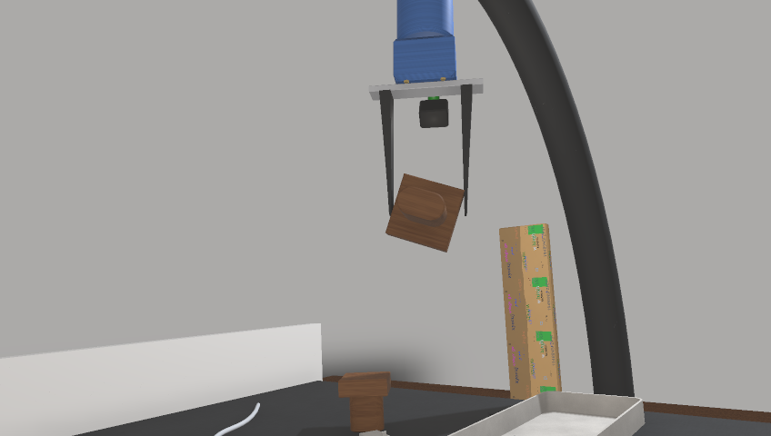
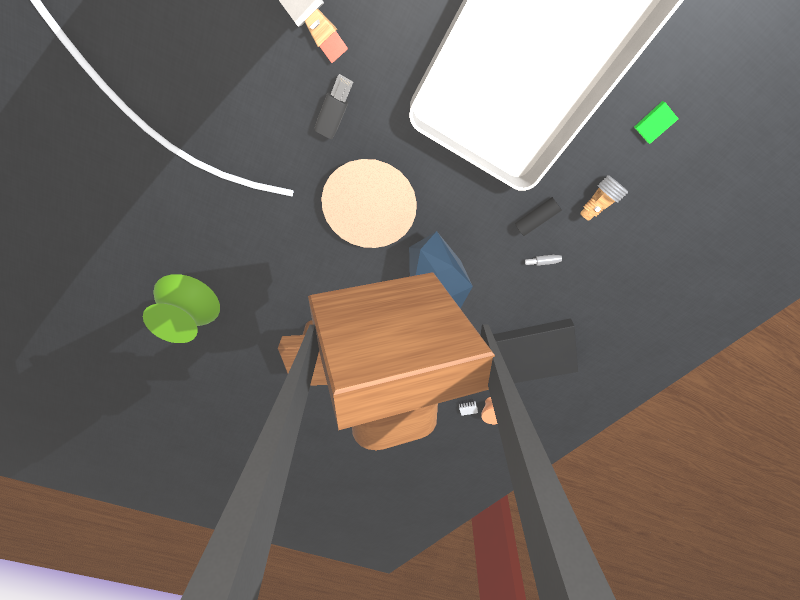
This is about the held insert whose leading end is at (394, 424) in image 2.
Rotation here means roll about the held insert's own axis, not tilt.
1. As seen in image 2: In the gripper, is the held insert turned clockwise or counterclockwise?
counterclockwise
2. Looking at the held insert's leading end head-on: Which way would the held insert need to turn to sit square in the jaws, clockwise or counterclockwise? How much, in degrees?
18° counterclockwise
